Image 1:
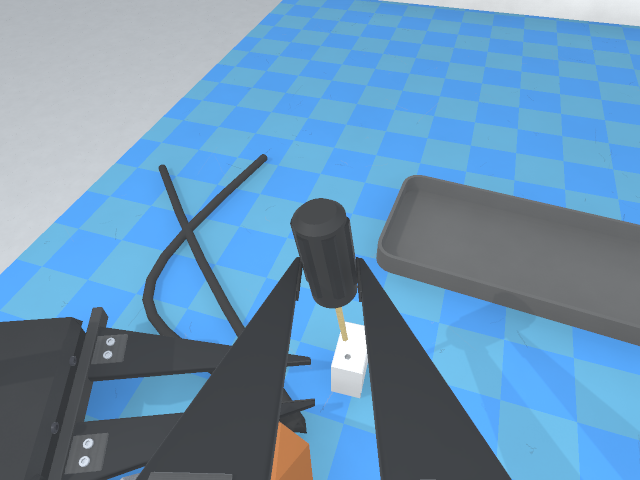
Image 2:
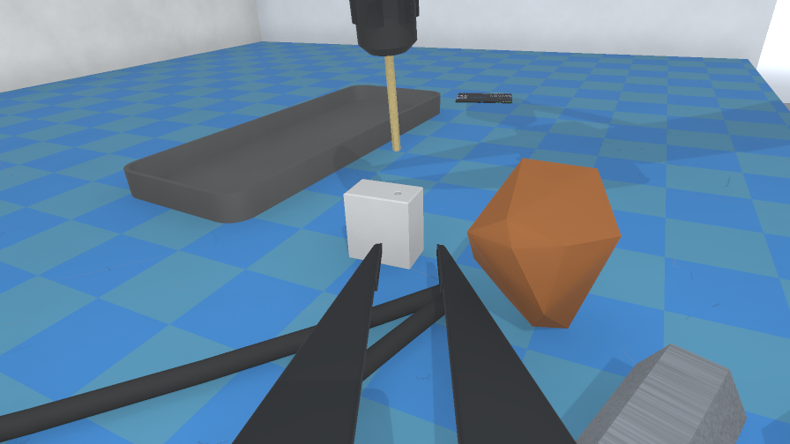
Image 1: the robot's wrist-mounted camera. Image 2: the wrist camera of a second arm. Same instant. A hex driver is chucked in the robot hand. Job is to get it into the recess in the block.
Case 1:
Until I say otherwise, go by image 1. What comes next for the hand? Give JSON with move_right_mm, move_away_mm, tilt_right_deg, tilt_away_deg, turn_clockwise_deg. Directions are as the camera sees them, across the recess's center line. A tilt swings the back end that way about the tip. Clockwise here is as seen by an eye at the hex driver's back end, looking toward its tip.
{"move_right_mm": 1.7, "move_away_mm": 0.6, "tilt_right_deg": 8, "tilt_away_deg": -1, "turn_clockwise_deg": -3}
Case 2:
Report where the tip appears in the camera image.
[345, 338]
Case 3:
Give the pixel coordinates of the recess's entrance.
[347, 356]
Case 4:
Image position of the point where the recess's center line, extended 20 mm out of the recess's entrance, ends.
[348, 337]
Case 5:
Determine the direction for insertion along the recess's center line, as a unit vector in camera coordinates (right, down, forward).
[0.02, 0.68, 0.74]
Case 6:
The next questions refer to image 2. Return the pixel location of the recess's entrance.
[397, 193]
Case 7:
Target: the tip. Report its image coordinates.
[396, 150]
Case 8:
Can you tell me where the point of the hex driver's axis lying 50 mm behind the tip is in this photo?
[385, 11]
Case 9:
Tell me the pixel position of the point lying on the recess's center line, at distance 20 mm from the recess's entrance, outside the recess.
[396, 146]
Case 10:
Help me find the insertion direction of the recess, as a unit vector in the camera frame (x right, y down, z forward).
[0.03, 0.88, 0.47]
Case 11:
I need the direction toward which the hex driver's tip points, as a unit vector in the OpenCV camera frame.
[0.07, 0.81, 0.58]
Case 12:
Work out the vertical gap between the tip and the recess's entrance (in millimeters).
19 mm
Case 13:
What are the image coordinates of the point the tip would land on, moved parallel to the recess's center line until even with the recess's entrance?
[398, 195]
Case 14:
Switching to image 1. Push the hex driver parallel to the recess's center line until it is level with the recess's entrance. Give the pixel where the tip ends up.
[344, 357]
